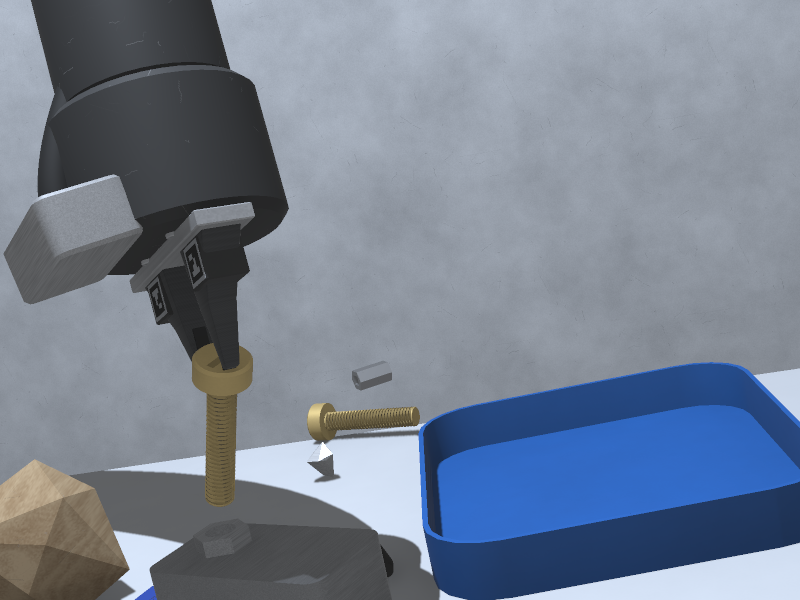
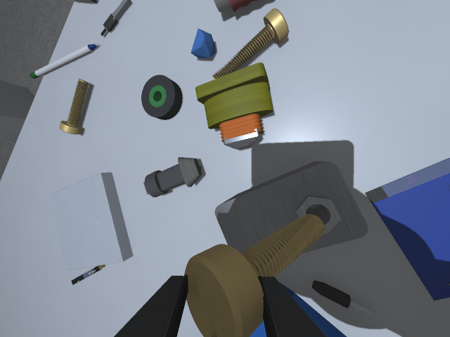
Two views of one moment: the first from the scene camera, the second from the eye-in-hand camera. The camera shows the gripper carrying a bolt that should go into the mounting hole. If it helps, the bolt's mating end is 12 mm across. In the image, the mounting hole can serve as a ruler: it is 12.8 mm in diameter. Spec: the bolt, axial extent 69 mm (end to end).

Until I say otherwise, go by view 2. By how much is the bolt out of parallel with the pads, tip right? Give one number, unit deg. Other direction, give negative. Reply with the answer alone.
46
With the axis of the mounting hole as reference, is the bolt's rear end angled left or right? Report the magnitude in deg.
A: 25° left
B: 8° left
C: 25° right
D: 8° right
A
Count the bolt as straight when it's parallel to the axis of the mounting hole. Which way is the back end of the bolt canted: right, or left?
It's canted left.
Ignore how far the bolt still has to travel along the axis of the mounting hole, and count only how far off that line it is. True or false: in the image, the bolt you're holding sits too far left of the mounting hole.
True
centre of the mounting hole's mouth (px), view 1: (220, 530)
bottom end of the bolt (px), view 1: (219, 497)
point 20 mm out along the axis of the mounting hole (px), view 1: (209, 484)
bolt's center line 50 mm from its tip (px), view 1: (221, 397)
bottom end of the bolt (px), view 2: (312, 225)
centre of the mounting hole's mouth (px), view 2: (317, 215)
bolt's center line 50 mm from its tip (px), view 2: (251, 269)
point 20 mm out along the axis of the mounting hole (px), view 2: (322, 227)
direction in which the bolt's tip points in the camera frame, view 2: [0.72, -0.07, 0.69]
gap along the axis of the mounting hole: 14.5 mm
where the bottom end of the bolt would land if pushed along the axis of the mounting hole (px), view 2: (310, 216)
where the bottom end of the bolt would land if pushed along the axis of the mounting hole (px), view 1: (227, 531)
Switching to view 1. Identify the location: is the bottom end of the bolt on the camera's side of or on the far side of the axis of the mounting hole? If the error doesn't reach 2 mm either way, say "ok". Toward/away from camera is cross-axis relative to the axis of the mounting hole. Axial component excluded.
camera's side
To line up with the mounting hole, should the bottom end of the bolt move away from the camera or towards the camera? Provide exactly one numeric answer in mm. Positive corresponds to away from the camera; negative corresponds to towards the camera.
3.2
